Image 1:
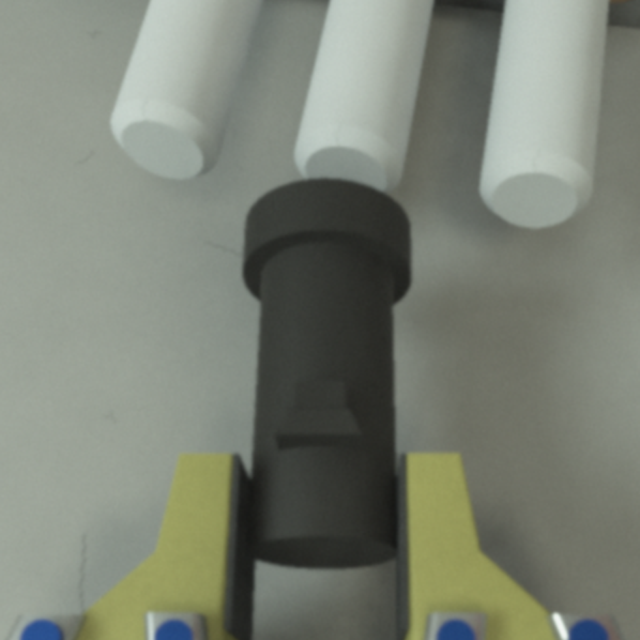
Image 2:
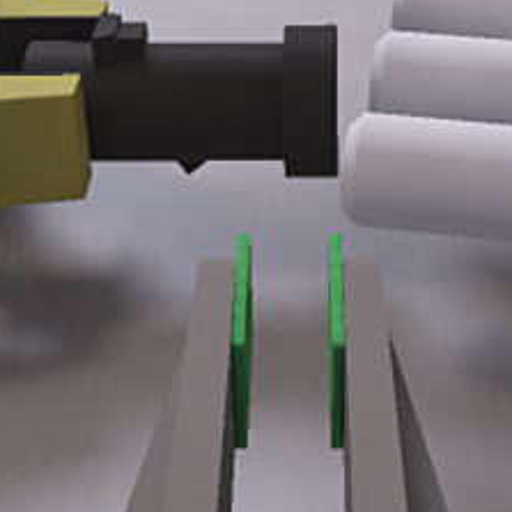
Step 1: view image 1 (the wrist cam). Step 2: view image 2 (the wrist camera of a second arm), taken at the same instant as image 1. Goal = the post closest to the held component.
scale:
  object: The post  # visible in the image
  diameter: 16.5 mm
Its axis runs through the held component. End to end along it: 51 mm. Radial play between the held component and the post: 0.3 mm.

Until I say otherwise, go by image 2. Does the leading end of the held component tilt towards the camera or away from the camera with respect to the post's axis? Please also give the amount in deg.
Away, 7.7 degrees
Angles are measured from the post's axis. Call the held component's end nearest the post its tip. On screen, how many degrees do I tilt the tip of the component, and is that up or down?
5.3°, down
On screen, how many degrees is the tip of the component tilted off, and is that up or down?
5.3°, up
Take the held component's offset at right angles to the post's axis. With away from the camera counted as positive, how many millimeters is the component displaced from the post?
4.1 mm
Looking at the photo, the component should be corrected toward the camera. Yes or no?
Yes
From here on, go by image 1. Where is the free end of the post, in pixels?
(345, 175)
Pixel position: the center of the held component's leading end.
(328, 230)
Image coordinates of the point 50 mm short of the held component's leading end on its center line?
(322, 548)
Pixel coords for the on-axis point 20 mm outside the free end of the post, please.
(322, 290)
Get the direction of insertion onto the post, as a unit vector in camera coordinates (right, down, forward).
[0.16, -0.93, 0.33]
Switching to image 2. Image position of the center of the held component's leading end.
(337, 101)
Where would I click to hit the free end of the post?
(374, 80)
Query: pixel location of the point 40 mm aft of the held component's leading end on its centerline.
(98, 102)
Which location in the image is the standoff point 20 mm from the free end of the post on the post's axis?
(254, 70)
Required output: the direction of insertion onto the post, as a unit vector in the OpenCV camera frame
[0.98, 0.09, -0.16]
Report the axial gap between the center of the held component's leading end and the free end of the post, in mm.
6.2 mm
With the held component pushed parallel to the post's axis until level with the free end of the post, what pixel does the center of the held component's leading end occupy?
(374, 104)
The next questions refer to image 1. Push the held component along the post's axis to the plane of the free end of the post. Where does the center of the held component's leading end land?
(335, 197)
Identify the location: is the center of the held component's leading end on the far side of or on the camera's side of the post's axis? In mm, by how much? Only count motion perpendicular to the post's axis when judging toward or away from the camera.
Far side, 5.6 mm
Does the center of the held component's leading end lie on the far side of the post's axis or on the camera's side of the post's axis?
Far side
